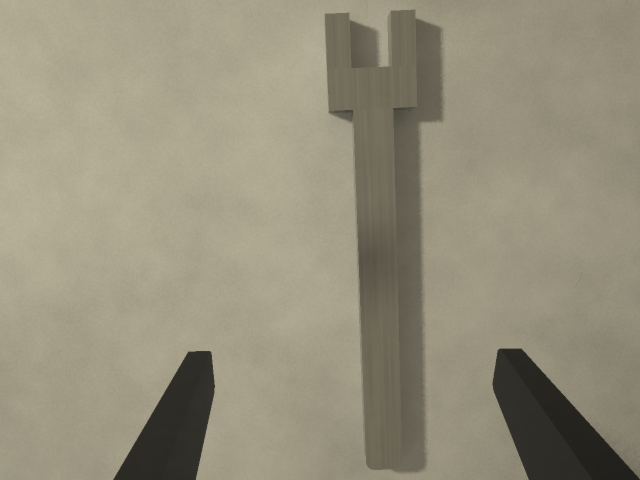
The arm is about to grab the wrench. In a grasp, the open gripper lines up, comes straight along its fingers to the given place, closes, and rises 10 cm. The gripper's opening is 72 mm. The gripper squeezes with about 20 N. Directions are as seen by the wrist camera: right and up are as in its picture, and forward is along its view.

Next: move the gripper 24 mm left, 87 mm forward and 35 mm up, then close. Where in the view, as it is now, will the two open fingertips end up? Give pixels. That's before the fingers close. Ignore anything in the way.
[199, 234] and [370, 233]

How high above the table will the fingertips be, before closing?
5 mm

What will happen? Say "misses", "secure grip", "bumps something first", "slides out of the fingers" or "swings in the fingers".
bumps something first
